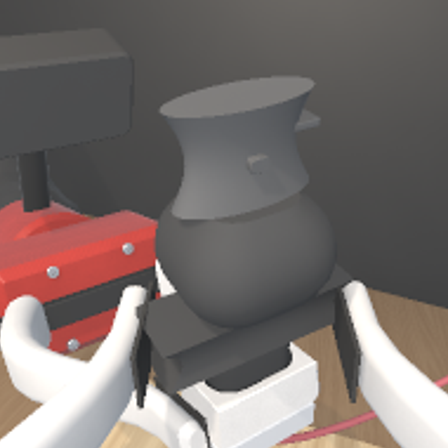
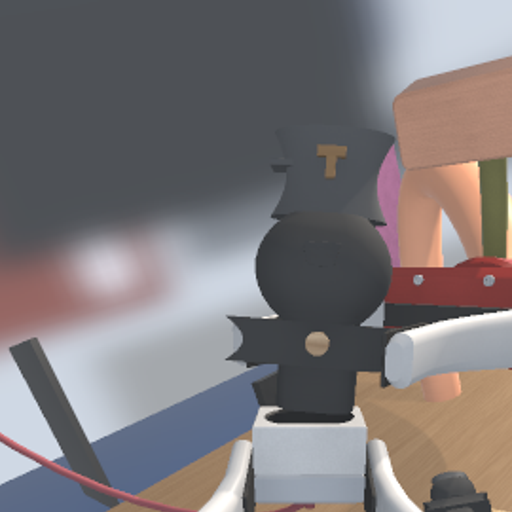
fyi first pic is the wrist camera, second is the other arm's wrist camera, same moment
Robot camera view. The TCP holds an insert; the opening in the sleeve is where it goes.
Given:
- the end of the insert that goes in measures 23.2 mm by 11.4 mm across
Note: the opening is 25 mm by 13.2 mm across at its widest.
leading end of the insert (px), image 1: [248, 366]
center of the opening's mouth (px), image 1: [248, 364]
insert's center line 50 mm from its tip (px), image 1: [243, 201]
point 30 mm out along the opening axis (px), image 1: [246, 268]
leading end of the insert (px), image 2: [314, 409]
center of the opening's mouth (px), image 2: [309, 416]
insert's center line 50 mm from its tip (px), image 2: [327, 228]
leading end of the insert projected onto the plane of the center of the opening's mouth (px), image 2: [314, 413]
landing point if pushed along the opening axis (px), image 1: [248, 371]
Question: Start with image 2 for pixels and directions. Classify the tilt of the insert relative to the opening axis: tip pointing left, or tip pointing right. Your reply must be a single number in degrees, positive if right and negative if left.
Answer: -4
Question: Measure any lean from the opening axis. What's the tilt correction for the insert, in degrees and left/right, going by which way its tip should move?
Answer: 4° right
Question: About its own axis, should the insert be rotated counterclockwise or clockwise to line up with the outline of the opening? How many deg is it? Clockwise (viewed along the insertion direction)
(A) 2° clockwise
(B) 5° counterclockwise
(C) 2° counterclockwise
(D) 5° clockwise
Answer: B
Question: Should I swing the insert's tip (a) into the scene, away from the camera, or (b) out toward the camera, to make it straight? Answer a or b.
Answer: a
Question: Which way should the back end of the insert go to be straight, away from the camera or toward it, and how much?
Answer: Toward the camera, 6 degrees.
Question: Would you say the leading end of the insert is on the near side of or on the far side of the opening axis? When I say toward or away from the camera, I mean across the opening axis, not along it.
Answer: far side
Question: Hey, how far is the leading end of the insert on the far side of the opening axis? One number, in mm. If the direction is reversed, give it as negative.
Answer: +2
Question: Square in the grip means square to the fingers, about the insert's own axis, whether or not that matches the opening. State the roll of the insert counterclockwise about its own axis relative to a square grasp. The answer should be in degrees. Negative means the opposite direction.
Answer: +29
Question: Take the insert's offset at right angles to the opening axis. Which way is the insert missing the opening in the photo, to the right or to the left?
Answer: It's missing it to the right.
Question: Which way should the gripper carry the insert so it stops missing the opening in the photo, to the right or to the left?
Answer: It should carry it to the left.
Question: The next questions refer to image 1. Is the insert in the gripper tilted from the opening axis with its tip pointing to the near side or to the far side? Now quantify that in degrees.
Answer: far side, 7°
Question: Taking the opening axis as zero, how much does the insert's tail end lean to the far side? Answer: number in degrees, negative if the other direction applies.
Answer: -7
